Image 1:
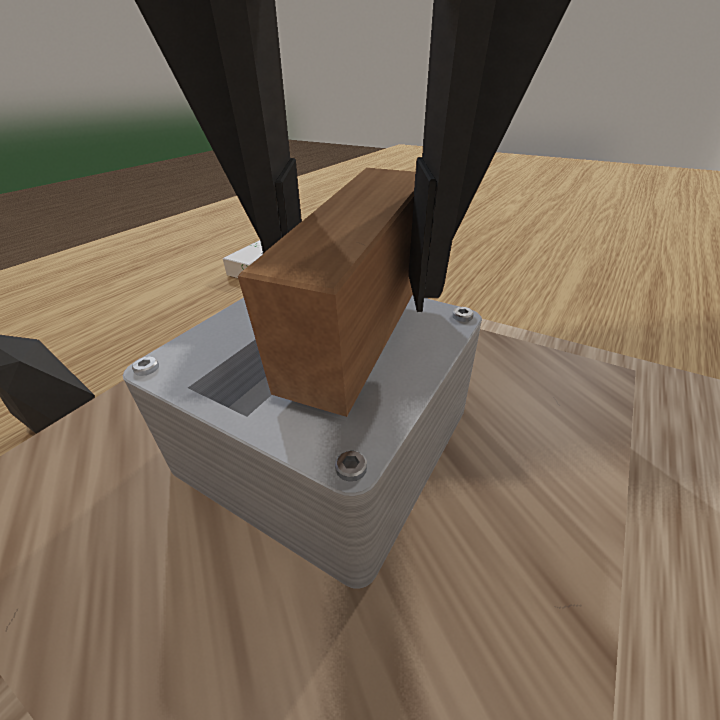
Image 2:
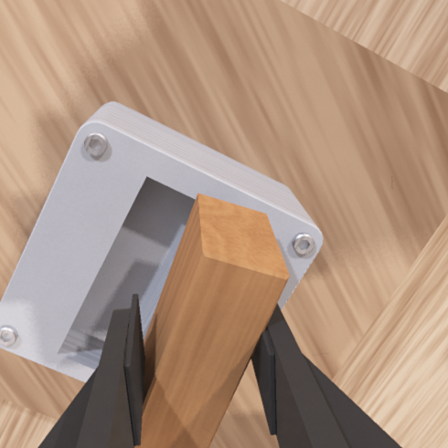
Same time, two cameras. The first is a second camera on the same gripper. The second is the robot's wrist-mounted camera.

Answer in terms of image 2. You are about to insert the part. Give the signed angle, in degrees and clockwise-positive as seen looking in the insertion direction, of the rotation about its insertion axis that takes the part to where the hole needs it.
+9°
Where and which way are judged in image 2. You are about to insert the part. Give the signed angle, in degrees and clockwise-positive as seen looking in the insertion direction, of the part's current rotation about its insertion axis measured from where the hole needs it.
-9°
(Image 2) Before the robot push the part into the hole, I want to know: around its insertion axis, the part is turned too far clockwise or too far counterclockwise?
Too far counterclockwise
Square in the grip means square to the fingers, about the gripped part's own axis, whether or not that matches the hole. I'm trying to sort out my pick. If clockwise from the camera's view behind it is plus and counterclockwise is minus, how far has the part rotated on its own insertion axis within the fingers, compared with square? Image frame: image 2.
22°
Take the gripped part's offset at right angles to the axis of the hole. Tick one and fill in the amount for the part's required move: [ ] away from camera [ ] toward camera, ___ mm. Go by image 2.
Toward camera, 1 mm
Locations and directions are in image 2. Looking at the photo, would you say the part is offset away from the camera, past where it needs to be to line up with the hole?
Yes
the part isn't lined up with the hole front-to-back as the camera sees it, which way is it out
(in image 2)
back, away from the camera
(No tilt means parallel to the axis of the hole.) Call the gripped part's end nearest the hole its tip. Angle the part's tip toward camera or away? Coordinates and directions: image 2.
away
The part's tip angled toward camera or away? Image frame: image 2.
toward
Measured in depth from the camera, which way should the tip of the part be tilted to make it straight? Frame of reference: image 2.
Away from the camera
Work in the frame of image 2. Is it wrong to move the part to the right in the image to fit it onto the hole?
Yes
